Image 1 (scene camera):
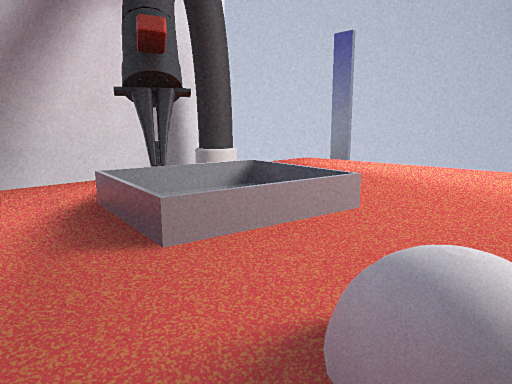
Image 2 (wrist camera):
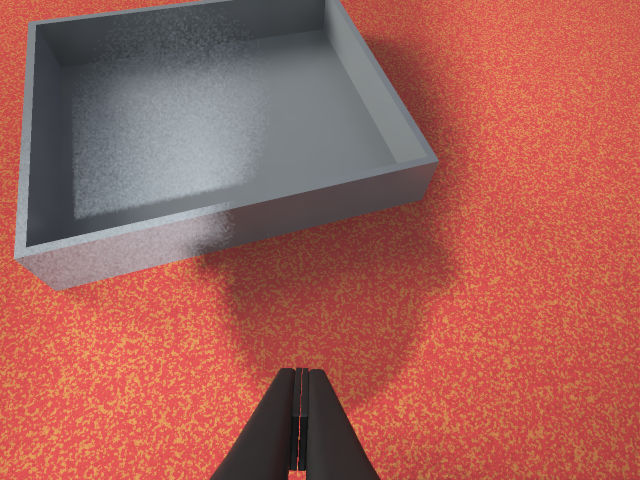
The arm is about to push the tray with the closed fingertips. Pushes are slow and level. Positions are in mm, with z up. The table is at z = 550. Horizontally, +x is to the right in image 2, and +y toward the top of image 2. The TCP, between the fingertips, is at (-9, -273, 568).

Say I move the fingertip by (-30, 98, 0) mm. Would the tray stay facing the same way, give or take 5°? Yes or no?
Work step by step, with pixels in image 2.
The push goes from (301, 388) to (242, 173).
In image 2, it goes mostly up.
The center of mass is at (221, 117). Projected to the push's height, it's at (218, 103).
The push's line passes through the center of mass.
Pushing up, through the center of mass, slides it with almost no turn.
Answer: Yes

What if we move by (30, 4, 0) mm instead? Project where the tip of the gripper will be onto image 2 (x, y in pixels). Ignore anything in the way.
(383, 379)

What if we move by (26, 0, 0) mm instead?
(373, 389)

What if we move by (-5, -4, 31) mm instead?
(285, 383)
